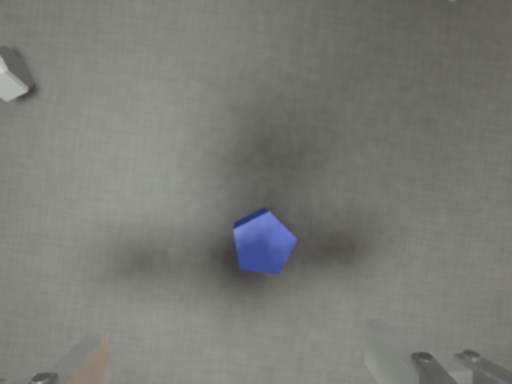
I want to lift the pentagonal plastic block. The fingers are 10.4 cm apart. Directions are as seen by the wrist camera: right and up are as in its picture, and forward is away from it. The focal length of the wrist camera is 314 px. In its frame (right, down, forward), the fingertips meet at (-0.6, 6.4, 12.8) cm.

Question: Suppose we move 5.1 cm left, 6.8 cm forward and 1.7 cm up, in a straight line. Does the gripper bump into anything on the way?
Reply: No
